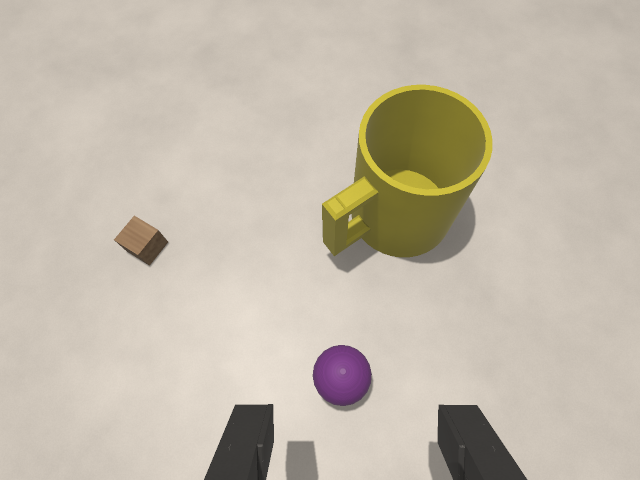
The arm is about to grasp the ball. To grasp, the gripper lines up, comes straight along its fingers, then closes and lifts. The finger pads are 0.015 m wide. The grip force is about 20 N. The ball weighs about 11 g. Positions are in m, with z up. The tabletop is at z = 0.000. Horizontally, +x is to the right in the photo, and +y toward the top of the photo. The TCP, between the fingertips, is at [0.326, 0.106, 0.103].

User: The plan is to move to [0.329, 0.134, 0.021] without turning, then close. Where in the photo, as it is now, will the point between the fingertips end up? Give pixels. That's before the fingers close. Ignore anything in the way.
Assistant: [350, 370]

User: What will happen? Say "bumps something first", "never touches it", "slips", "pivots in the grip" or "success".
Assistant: success

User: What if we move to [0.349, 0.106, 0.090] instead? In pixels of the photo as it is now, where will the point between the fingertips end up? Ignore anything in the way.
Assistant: [411, 422]

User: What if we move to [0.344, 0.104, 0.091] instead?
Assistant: [400, 429]
